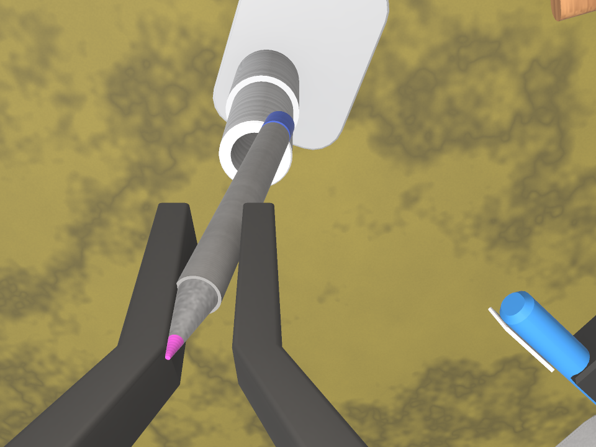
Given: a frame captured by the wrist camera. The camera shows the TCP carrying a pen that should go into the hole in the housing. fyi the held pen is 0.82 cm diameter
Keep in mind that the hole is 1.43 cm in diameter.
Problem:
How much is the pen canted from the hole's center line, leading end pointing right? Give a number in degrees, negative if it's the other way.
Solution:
9
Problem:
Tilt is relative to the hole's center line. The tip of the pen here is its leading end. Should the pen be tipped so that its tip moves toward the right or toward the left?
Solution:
Its tip should move toward the left.
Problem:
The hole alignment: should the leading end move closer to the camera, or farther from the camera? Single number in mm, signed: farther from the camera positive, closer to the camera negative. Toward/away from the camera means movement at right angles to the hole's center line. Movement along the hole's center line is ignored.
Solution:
11.3
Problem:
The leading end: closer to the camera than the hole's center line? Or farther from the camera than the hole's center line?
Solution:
closer
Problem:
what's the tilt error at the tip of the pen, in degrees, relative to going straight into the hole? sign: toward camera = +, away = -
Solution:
+3°
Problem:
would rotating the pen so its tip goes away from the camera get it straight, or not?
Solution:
yes
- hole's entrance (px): (255, 156)
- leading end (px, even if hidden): (280, 123)
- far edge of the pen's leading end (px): (279, 134)
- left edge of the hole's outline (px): (230, 152)
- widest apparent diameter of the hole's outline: 50 px
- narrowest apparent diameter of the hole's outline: 45 px
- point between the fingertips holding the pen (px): (219, 228)
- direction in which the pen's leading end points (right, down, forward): [0.16, -0.51, 0.85]
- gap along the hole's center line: 1.8 mm
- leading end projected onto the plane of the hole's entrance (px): (280, 121)
